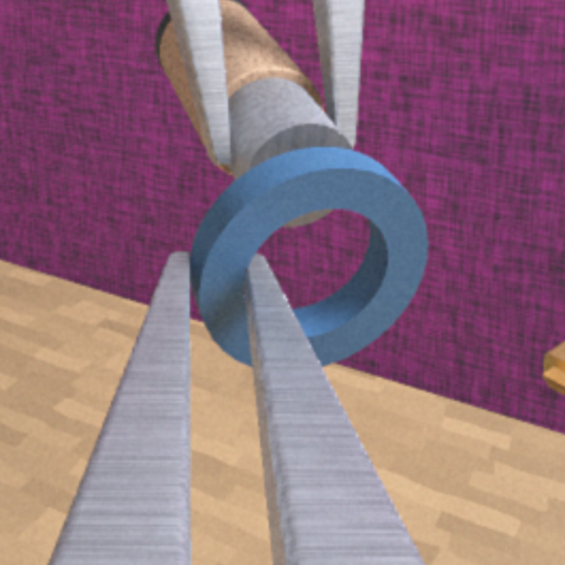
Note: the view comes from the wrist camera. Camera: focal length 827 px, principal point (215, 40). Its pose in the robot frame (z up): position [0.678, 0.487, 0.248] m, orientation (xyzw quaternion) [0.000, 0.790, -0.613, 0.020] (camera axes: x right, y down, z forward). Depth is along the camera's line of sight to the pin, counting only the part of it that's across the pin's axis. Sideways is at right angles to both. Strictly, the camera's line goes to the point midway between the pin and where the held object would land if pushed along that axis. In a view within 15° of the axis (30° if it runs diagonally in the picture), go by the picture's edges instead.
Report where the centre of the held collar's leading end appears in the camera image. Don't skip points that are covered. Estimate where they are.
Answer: (301, 249)
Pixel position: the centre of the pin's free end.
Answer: (301, 176)
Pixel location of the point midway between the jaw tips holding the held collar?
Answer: (216, 261)
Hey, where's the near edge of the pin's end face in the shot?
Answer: (274, 135)
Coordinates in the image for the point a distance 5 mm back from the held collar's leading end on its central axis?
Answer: (311, 265)
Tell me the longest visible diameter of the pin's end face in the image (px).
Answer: 118 px
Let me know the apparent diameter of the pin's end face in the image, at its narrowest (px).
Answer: 94 px
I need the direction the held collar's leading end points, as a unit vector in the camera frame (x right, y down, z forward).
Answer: [-0.27, -0.37, 0.89]
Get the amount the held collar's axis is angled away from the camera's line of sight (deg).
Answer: 42°
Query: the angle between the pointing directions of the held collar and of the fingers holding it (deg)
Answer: 15°
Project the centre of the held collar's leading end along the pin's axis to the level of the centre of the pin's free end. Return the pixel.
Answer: (294, 236)
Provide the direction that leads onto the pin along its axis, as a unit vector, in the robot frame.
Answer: [0.29, -0.95, 0.14]
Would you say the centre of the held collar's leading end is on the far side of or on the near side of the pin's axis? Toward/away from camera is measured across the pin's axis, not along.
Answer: far side
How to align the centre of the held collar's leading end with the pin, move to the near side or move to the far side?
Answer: near side
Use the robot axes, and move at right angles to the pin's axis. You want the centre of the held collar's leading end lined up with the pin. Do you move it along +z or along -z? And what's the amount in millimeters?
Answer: +z, 13 mm
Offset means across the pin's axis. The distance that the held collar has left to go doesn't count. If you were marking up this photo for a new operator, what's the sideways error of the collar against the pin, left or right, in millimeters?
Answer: Left, 7 mm
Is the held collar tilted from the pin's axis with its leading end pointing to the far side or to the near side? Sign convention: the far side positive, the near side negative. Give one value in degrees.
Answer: 0
